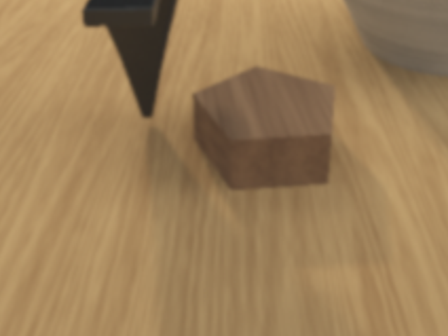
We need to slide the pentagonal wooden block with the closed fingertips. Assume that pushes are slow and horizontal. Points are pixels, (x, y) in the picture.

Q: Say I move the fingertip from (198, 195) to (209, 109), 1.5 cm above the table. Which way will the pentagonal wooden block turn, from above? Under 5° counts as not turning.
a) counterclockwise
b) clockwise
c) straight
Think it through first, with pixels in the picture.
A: In the picture, it goes mostly up.
The center of mass is at (268, 125). Projected to the push's height, it's at (268, 116).
The push's line passes left of the center of mass.
Pushing up, left of the center of mass, turns it clockwise.
Answer: b
